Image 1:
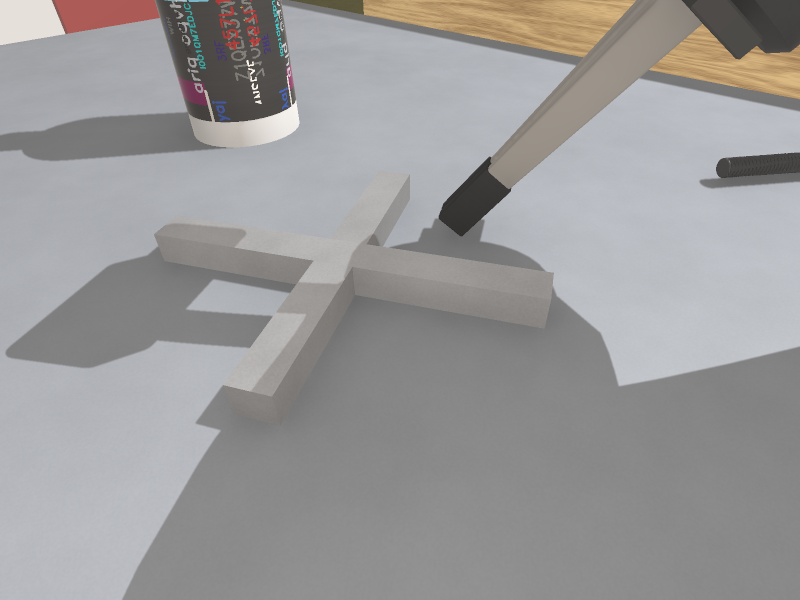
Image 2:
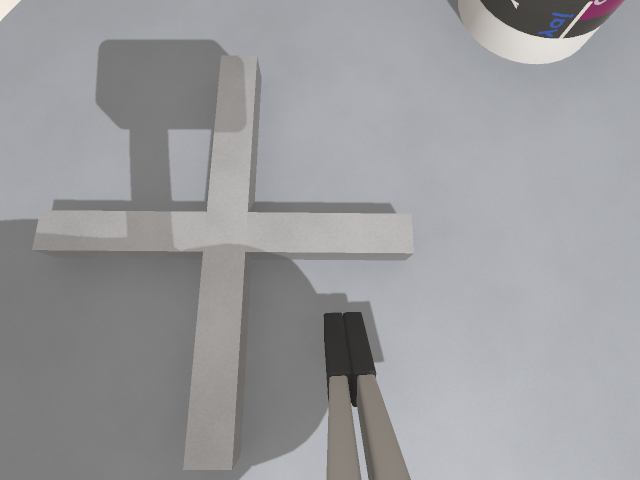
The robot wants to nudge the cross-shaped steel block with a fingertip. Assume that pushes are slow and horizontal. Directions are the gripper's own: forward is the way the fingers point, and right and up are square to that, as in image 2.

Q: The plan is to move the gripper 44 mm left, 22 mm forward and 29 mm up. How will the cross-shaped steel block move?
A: It slides along with almost no turn.
